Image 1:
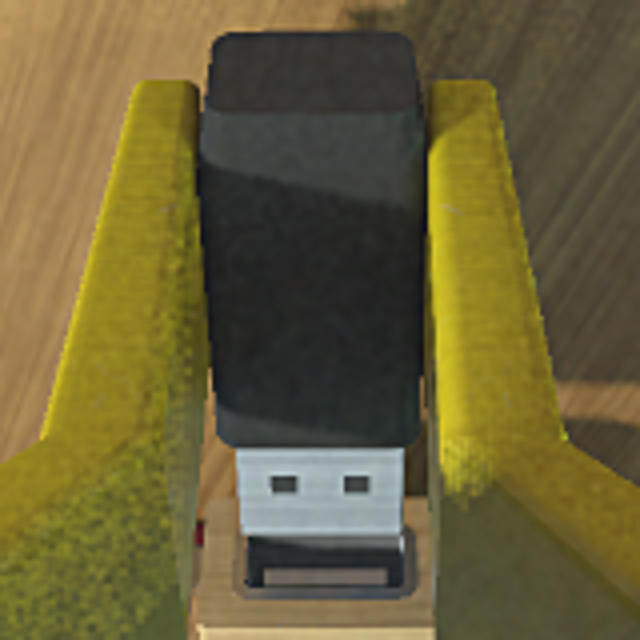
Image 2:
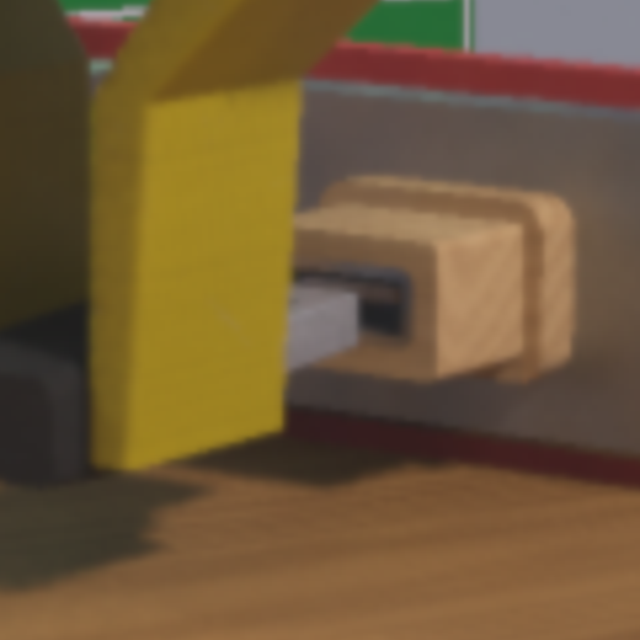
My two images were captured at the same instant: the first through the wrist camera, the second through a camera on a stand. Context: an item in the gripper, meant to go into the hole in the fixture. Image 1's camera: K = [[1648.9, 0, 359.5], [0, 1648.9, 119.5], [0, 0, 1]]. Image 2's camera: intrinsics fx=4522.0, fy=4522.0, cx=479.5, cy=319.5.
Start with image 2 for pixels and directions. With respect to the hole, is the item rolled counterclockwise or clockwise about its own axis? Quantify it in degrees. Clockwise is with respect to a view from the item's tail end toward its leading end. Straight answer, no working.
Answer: 0°
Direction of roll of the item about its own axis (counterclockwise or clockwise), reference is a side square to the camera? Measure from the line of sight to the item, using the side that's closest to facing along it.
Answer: clockwise
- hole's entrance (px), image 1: (325, 561)
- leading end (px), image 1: (322, 512)
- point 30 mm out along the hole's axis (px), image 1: (318, 299)
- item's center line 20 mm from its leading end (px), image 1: (317, 319)
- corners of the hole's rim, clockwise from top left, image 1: (247, 534), (403, 534), (404, 587), (244, 587)
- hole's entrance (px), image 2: (342, 301)
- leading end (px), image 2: (298, 311)
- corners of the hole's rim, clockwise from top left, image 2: (282, 266), (403, 280), (403, 337), (282, 322)
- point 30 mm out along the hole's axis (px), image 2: (123, 354)
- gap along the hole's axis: 6.5 mm
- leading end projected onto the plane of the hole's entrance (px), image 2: (343, 301)
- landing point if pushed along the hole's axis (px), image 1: (323, 561)
